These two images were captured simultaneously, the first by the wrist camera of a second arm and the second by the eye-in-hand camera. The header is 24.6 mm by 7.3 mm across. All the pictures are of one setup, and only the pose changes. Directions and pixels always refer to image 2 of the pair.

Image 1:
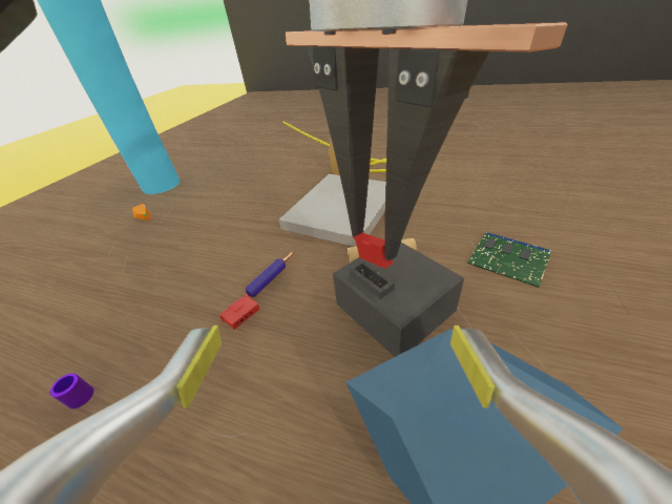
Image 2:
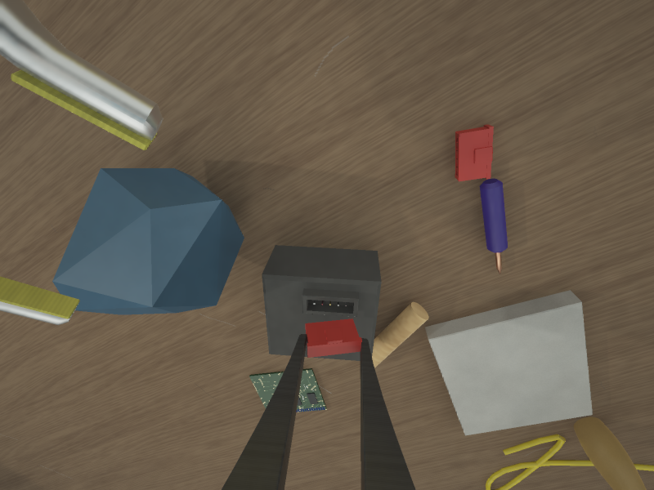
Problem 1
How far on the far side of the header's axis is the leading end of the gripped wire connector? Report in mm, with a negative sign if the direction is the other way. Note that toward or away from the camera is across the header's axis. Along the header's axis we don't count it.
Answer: +4.6
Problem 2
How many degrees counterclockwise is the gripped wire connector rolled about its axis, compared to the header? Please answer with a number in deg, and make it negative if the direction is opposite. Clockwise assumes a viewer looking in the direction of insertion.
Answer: 0
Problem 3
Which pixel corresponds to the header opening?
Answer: [330, 306]
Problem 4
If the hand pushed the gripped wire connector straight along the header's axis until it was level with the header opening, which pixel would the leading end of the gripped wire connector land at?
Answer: [330, 313]
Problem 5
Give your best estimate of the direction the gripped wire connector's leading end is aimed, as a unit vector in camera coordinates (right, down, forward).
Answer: [-0.17, -0.48, 0.86]

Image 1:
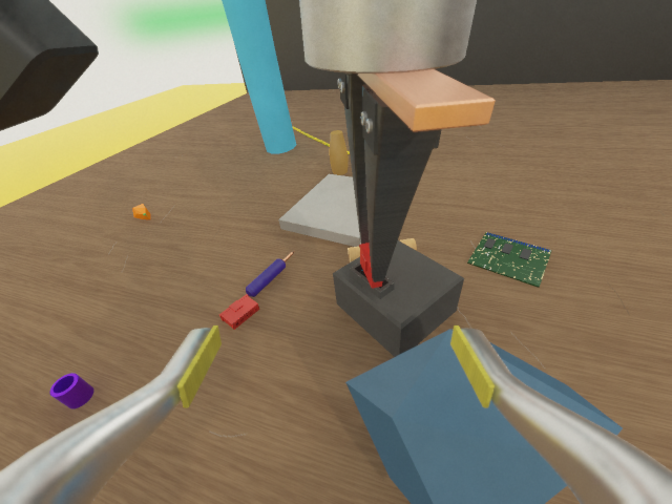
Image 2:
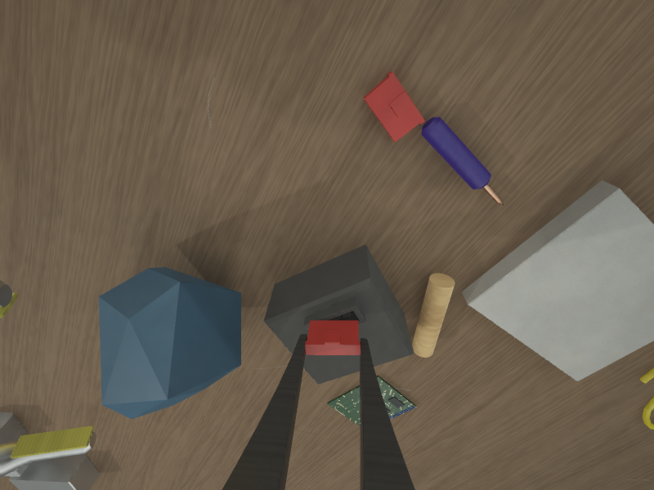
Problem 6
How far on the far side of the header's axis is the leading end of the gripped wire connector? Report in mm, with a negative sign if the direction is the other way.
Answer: -0.2
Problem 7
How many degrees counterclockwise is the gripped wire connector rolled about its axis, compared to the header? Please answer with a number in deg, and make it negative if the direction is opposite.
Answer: -24
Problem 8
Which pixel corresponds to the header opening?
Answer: [334, 323]
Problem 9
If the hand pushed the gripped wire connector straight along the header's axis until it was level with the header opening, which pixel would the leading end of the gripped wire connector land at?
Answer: [334, 323]
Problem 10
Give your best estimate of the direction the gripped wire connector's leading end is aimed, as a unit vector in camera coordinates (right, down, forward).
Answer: [0.07, -0.54, 0.84]

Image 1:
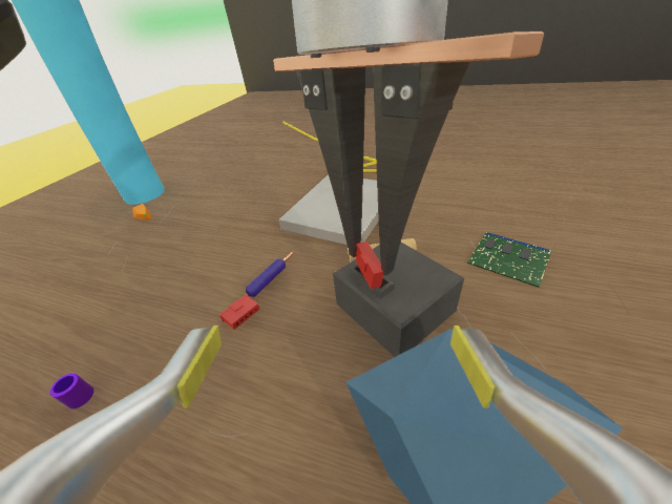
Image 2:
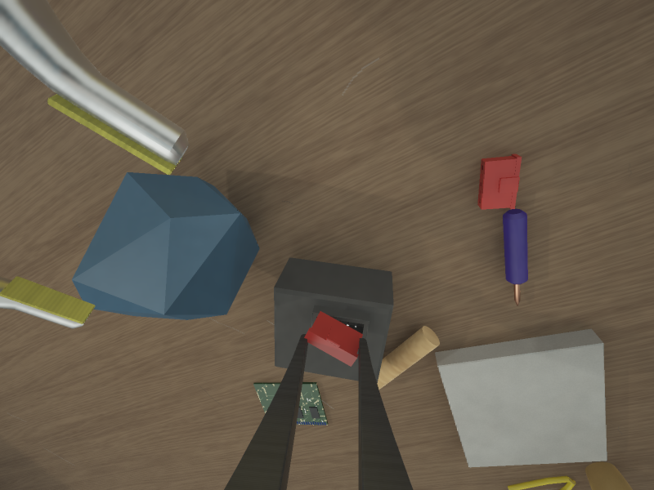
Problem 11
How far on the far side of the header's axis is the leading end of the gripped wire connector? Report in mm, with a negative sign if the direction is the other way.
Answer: -2.6
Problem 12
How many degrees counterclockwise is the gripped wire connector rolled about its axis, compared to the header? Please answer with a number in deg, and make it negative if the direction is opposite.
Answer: -18
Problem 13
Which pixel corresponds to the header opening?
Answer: [339, 326]
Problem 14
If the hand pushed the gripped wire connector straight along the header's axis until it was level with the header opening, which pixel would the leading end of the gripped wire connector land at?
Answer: [339, 322]
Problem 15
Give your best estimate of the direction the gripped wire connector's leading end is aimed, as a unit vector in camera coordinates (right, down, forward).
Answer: [0.31, -0.44, 0.84]

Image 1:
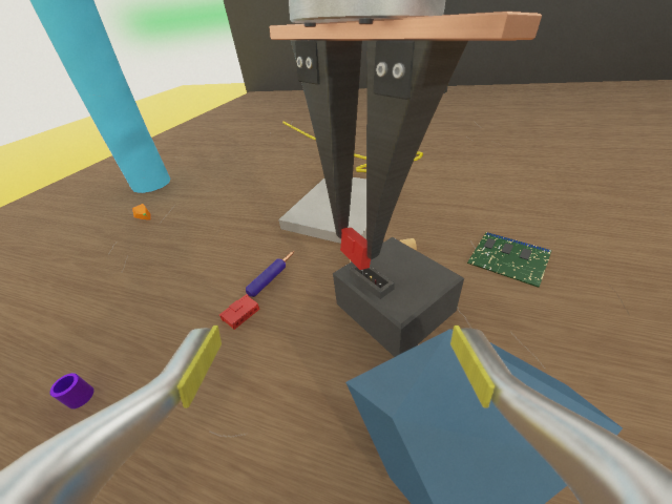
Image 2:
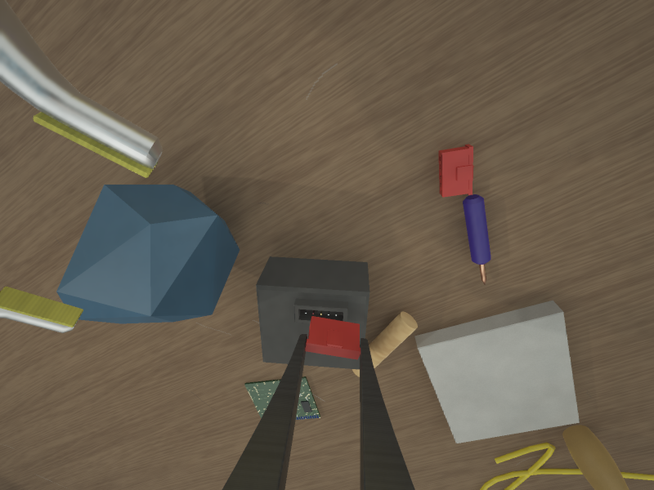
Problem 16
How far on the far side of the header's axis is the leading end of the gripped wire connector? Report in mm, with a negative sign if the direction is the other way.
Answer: -6.8
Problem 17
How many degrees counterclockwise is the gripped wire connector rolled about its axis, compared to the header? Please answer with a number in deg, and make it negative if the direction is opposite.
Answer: -10
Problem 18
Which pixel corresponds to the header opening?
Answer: [320, 316]
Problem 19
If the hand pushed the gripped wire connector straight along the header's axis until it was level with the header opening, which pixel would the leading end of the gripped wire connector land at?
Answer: [335, 307]
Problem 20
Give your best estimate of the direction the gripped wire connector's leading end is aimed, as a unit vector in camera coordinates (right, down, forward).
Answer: [0.07, -0.64, 0.76]

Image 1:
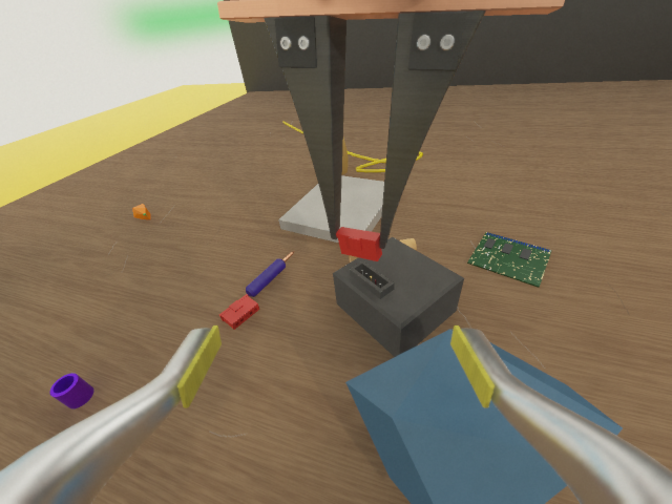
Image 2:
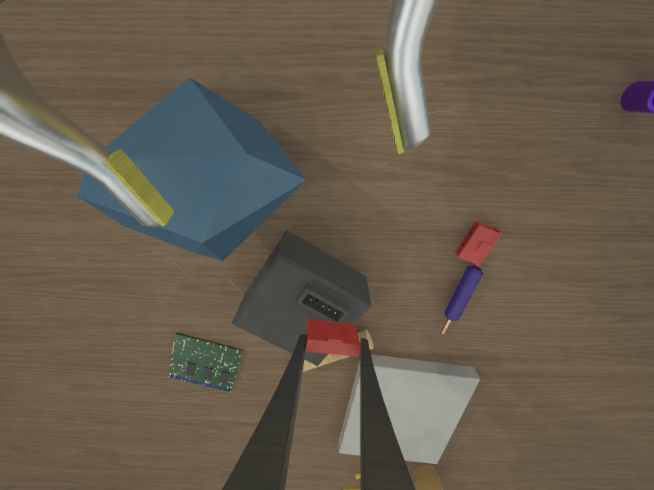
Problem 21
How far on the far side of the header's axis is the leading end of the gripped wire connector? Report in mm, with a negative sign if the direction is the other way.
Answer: -3.9
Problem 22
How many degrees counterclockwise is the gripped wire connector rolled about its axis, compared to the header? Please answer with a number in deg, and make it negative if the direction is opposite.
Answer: +22
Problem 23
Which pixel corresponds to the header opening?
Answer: [323, 308]
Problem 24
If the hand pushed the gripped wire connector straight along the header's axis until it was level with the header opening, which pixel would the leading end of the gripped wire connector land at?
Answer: [330, 302]
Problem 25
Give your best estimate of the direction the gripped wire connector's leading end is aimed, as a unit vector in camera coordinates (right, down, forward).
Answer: [-0.08, -0.42, 0.91]
